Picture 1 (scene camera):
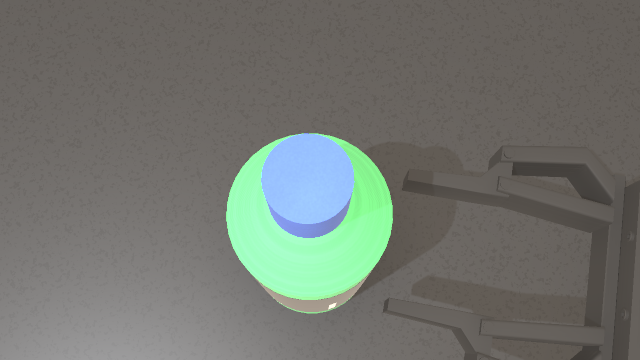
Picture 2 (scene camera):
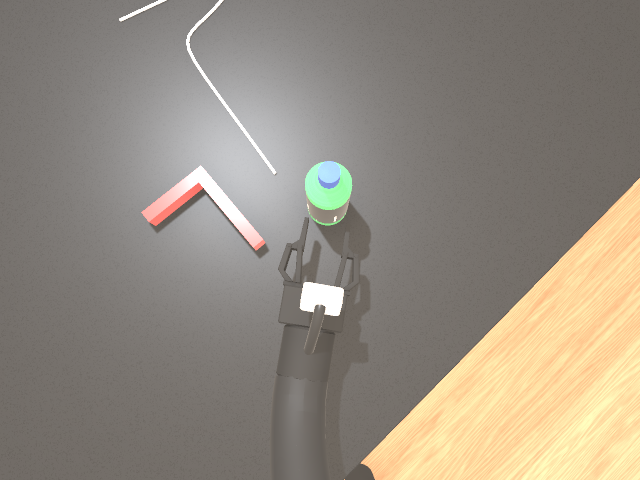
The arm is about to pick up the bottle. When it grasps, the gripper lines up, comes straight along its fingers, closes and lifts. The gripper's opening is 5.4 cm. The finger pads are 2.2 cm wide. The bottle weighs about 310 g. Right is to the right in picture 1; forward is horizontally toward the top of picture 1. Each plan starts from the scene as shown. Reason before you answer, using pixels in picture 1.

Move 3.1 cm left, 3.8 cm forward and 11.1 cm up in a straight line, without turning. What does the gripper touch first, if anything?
Path of the gripper's tip: [395, 241] to [335, 69]
Height above the table: 6.5 cm to 17.6 cm
After 3.4 cm, a finger hits the bottle at [375, 264].
Answer: The bottle

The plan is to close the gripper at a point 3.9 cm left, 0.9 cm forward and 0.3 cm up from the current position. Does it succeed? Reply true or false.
Open fingertips: [300, 278] and [321, 165]
Their height above the table: 6.8 cm
Way in: a finger hits the bottle at [354, 290].
Answer: false
